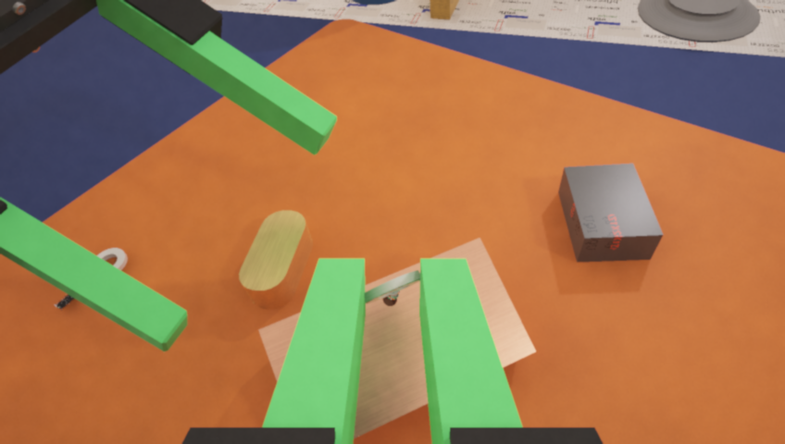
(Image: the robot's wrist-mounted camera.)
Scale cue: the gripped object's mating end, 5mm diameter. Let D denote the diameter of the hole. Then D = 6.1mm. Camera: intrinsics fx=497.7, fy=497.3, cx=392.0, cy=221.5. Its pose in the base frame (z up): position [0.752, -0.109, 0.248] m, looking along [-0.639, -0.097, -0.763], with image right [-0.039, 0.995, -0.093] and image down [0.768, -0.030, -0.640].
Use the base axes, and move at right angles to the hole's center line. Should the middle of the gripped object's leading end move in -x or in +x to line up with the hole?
-x

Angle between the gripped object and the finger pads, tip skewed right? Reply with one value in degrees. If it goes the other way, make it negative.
0

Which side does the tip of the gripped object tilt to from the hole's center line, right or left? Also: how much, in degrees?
Right, 5 degrees

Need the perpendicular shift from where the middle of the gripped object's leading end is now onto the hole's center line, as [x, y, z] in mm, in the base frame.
[-1.0, 0.8, 0.3]

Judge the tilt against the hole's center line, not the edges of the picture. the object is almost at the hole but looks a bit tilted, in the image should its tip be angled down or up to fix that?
its tip should be angled down.

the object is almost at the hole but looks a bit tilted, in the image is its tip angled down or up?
its tip is angled up.

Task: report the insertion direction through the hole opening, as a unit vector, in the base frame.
[-0.38, -0.19, -0.90]

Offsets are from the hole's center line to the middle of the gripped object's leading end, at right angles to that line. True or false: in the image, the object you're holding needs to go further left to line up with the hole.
False
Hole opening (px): [390, 298]
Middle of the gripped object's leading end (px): [392, 293]
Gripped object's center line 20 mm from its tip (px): [392, 289]
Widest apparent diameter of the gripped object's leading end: 13 px
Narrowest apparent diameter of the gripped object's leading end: 13 px
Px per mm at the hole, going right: 2.4
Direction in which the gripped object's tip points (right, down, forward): [0.00, 0.20, 0.98]
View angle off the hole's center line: 9 degrees
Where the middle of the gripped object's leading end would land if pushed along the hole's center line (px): [388, 301]
